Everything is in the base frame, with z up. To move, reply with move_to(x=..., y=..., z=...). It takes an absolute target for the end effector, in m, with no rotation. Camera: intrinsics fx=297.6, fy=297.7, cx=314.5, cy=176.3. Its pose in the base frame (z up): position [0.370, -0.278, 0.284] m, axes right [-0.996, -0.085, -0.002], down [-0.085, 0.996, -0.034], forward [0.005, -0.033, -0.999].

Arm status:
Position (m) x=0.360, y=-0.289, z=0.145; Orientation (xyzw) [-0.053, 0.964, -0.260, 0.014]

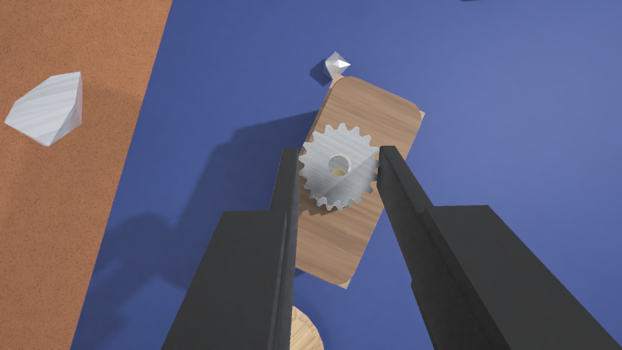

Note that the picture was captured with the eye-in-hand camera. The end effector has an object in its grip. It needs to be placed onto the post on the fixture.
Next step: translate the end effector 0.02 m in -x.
move_to(x=0.340, y=-0.289, z=0.145)
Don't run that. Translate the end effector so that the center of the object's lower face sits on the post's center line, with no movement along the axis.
move_to(x=0.359, y=-0.284, z=0.145)
